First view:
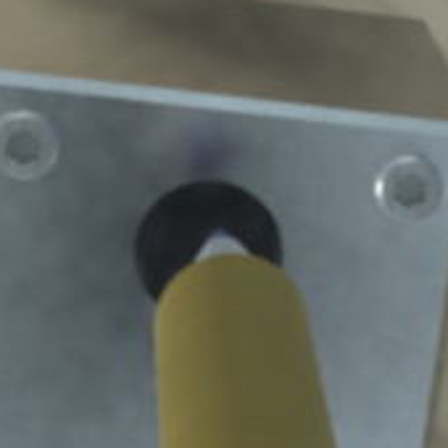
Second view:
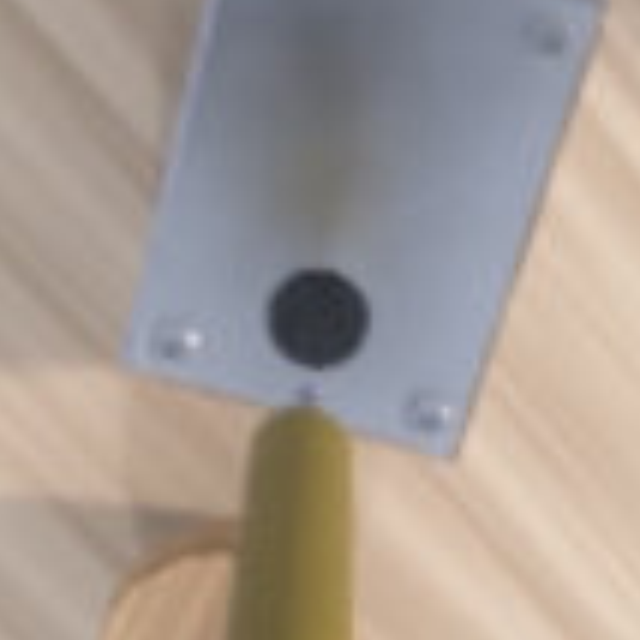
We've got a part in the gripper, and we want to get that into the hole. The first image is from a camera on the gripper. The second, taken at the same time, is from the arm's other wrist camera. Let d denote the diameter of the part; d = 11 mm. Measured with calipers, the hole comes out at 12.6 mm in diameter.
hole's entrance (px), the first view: (208, 253)
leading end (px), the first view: (219, 236)
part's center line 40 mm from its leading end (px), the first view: (243, 417)
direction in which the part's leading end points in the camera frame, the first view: [-0.09, -0.39, 0.92]
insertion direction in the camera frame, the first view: [-0.09, -0.37, 0.92]
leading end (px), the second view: (305, 390)
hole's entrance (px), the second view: (318, 319)
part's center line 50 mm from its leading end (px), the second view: (294, 558)
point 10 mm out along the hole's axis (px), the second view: (317, 345)
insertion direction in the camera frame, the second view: [-0.05, -0.50, 0.86]
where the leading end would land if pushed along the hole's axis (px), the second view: (307, 357)
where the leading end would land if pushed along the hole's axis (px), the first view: (214, 197)
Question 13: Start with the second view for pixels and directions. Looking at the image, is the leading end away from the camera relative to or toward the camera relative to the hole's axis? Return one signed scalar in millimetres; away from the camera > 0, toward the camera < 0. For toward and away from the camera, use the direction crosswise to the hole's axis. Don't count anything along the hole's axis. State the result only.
5
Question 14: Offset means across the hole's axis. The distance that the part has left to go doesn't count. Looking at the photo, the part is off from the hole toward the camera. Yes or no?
No
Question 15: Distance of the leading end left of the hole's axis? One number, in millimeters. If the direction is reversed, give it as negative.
1
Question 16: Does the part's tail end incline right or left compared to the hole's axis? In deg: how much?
0 deg
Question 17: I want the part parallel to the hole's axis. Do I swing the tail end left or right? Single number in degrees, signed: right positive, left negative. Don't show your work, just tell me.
0
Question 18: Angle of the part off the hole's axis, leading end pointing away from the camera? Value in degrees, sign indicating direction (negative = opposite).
1
